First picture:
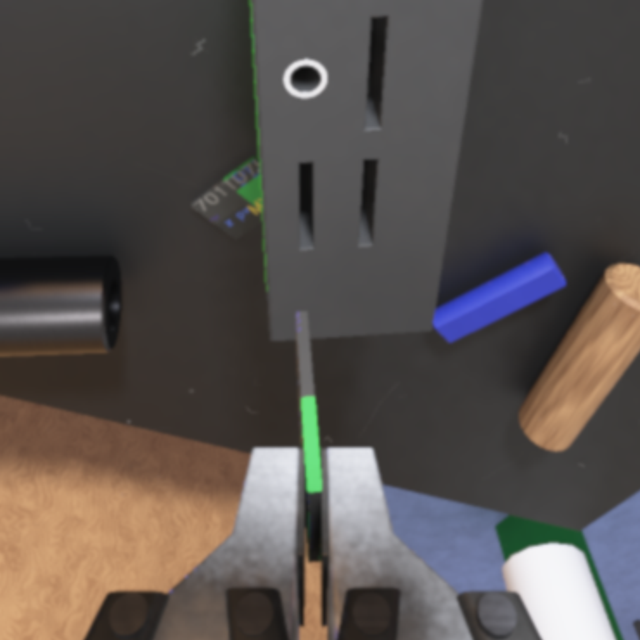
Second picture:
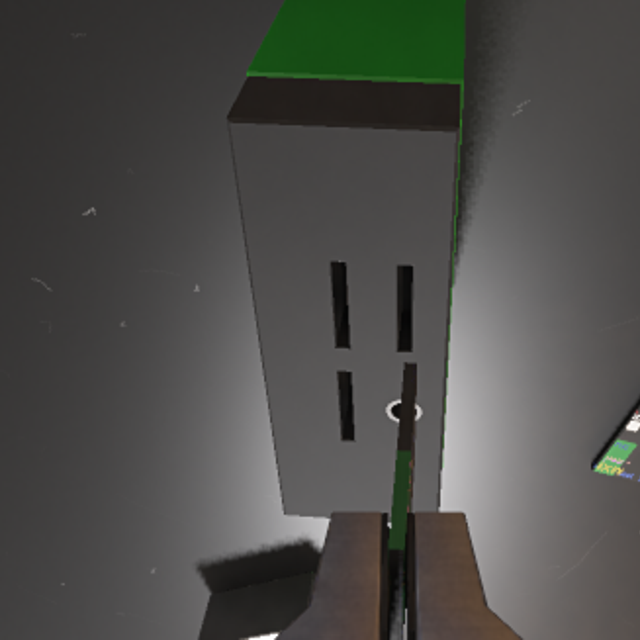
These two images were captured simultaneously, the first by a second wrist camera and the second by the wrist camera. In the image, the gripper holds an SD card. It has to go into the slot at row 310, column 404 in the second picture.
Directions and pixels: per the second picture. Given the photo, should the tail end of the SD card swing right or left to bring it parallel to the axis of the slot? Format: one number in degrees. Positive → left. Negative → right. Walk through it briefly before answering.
Leading end at (409, 411)
30 mm back along its center line: (397, 584)
If it were straight, that would be at (395, 587)
The difference has a component of 1.3 px right
At about 7.18 px/mm, that's 1.3 / 7.18 = 0.2 mm
Its tail end leans asin(0.2 / 30) = 0° that way
So: 0
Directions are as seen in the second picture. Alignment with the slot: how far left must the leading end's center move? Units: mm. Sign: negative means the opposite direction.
2.7
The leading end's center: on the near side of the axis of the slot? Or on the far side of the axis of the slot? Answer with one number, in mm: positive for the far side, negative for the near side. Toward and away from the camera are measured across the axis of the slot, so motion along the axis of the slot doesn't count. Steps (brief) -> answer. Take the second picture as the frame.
The second picture: leading end at (409, 411), slot at (404, 310)
The first picture: leading end at (302, 351), slot at (306, 207)
Let g be the gap along the axis, d the offset away from the second picture's camera, and s the offset to the right in the second picture
s ≈ 2.7 mm
In the second picture it looks 16.8 mm out along the axis: 0.7 g + 0.71 d - 0.01 s = 16.8
In the first picture it looks 26.8 mm out along the axis: 0.66 g - 0.74 d - 0.1 s = 26.8
Solving: g = 32.1 mm, d = -7.9 mm
So: -7.9
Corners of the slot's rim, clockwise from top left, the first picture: (298, 163), (313, 162), (313, 248), (300, 249)
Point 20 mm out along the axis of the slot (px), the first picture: (313, 274)
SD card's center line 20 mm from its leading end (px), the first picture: (309, 453)
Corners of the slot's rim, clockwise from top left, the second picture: (397, 265), (412, 266), (411, 351), (397, 351)
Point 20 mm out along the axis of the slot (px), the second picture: (397, 385)
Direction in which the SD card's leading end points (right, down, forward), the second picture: [0.07, -0.53, 0.84]
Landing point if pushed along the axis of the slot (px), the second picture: (420, 284)
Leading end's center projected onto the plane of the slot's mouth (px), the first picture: (292, 234)
